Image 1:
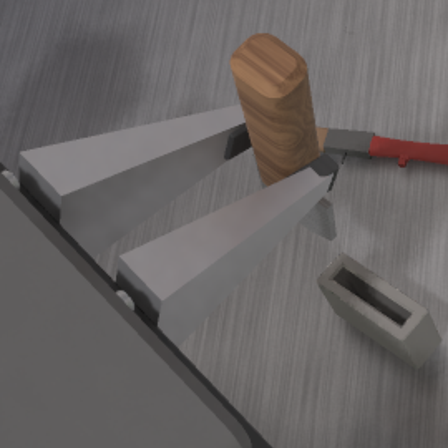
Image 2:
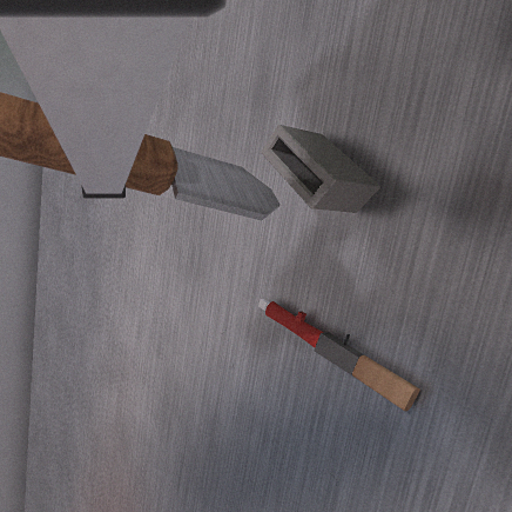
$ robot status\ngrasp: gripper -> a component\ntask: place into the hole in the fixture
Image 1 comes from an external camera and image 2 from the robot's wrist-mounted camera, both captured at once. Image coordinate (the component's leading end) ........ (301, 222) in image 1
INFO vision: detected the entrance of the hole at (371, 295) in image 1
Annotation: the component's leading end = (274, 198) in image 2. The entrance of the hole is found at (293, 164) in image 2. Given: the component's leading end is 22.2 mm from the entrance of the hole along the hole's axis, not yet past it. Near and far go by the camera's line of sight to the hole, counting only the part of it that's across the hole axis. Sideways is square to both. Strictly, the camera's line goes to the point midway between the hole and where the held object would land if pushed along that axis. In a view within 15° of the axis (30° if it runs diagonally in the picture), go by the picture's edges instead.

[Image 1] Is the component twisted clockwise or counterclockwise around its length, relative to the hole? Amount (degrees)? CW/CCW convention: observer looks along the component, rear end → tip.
counterclockwise, 0.5°
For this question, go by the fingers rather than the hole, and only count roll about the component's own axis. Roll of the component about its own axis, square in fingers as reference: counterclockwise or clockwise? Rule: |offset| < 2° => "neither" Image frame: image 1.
counterclockwise
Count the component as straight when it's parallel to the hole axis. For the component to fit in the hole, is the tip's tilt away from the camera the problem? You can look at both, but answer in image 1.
Yes
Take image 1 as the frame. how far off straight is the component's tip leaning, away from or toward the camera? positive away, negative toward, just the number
+13.3°
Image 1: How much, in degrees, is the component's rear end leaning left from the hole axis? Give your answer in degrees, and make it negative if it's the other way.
-6.3
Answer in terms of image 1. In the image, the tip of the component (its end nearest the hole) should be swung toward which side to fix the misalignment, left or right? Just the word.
right
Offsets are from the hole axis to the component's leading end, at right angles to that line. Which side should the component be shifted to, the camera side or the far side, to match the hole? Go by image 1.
The camera side, 18.6 mm.
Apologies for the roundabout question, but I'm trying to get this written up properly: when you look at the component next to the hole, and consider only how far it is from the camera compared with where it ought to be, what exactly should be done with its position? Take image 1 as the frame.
Move it closer to the camera
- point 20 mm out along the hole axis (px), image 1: (354, 264)
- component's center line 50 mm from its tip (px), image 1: (287, 152)
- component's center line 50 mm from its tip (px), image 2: (109, 153)
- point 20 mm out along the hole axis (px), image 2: (249, 157)
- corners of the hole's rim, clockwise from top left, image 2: (277, 137), (321, 182), (311, 194), (269, 149)
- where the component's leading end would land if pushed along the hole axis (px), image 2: (326, 204)
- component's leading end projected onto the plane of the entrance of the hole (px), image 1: (322, 257)
